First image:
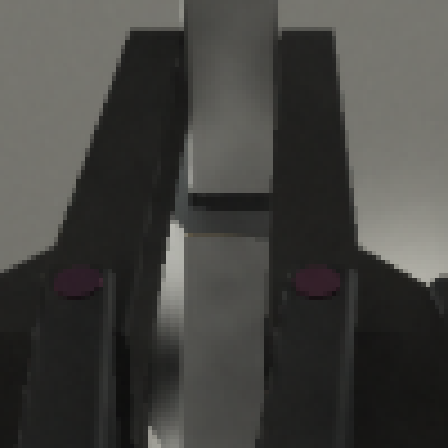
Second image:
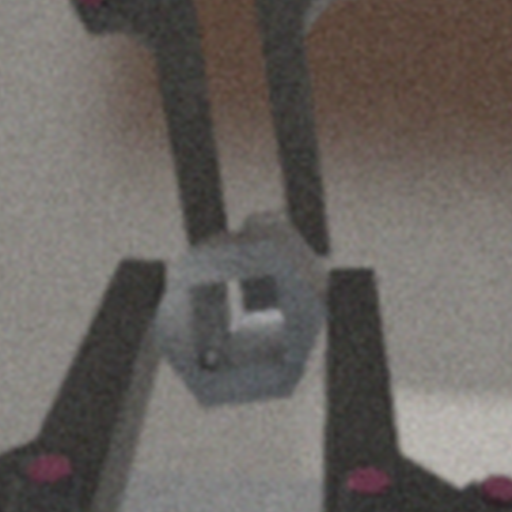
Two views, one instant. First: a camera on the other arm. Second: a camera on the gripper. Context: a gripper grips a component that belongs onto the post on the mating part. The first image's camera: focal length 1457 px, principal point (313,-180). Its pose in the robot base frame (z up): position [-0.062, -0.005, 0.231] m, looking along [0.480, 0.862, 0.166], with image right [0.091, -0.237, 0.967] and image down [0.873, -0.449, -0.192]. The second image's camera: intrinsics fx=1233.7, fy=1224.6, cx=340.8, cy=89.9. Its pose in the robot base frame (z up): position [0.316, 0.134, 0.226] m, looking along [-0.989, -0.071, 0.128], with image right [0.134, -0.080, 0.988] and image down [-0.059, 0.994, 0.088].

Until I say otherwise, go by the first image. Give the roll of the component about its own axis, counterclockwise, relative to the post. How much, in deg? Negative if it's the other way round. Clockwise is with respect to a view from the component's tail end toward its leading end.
+1

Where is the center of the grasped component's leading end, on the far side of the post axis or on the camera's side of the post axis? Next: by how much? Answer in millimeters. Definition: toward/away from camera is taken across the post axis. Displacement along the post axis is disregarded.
0 mm

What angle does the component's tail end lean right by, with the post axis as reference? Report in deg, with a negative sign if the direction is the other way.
-3

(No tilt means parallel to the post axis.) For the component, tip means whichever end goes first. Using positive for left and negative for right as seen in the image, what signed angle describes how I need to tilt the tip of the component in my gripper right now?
3°
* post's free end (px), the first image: (235,172)
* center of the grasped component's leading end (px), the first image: (235,178)
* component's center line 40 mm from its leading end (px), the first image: (228,373)
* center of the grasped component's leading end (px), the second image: (262,288)
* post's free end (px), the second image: (262,288)
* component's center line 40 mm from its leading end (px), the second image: (243,316)
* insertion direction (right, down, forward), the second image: [-0.03, 0.07, 1.00]
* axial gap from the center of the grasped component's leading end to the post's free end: 1 mm
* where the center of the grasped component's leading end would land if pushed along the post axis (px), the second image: (262,288)
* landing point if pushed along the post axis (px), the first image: (235,173)
